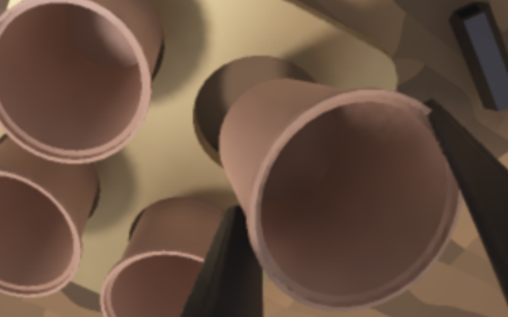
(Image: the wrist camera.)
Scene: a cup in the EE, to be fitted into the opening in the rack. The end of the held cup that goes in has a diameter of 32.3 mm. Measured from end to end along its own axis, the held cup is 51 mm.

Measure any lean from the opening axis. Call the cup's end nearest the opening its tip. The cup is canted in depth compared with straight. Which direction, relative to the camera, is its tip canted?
Away from the camera
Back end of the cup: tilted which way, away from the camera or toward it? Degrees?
Toward the camera, 14°
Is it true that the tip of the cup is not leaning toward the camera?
Yes
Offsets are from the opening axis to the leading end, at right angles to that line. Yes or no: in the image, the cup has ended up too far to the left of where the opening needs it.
No
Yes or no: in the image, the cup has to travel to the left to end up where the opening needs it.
Yes
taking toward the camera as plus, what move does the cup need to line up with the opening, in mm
-3.2 mm
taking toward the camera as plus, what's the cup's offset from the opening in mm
+3.2 mm
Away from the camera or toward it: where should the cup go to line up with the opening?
Away from it
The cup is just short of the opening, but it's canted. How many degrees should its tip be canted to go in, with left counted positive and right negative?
-17°
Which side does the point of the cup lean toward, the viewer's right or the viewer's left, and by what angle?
The viewer's left, 17°
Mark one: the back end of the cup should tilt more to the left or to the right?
left
